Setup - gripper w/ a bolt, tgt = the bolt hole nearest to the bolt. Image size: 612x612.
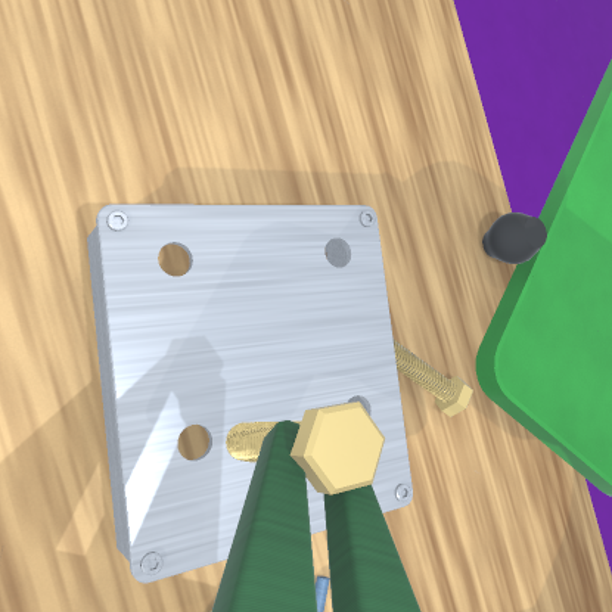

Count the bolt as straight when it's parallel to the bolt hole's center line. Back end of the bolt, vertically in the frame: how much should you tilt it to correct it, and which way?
3°, down
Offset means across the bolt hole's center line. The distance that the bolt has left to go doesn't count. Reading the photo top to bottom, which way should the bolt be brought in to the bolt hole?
Toward the bottom
